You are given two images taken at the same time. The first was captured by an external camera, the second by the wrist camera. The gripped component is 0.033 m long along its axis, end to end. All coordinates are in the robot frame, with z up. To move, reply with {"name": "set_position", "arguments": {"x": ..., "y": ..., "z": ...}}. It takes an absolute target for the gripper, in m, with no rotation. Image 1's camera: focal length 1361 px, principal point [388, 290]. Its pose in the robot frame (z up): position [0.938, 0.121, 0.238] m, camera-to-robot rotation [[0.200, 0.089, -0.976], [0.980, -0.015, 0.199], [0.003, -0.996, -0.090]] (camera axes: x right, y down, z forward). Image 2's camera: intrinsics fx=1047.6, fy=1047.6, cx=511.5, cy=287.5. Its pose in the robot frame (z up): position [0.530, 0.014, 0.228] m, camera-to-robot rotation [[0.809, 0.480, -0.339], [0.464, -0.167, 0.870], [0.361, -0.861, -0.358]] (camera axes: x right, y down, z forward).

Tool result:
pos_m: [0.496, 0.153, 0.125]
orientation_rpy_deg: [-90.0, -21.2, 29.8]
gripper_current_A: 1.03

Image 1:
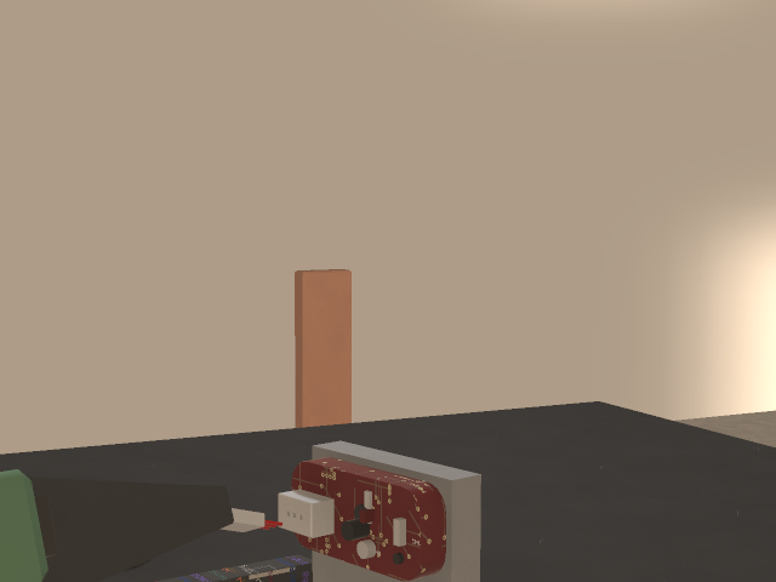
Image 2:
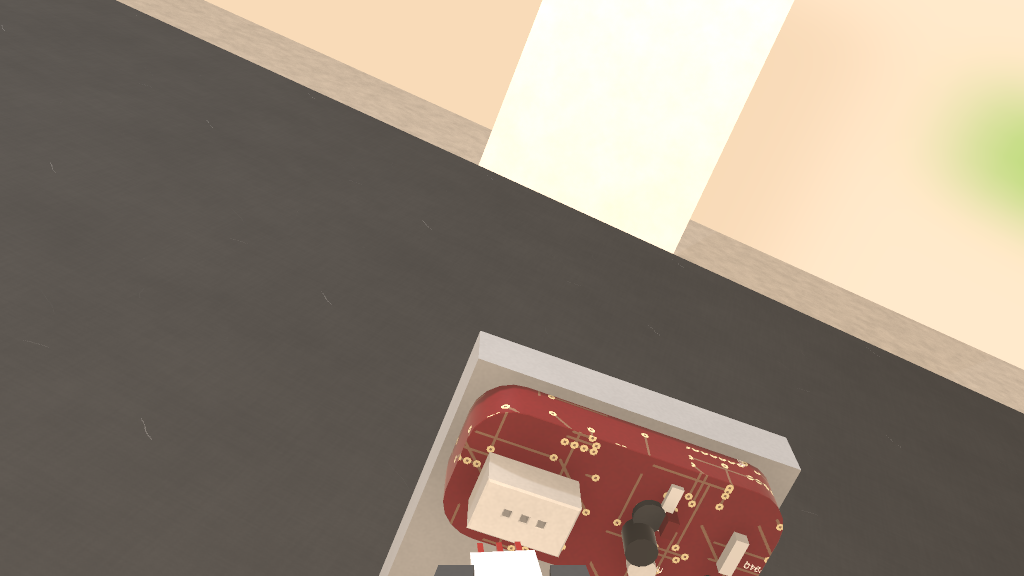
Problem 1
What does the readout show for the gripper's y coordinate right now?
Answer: 0.153
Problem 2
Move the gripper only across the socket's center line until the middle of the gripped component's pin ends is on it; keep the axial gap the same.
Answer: {"name": "set_position", "arguments": {"x": 0.499, "y": 0.155, "z": 0.128}}
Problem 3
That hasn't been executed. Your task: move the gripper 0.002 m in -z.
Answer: {"name": "set_position", "arguments": {"x": 0.496, "y": 0.153, "z": 0.123}}
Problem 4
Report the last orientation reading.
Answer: [-90.0, -21.2, 29.8]
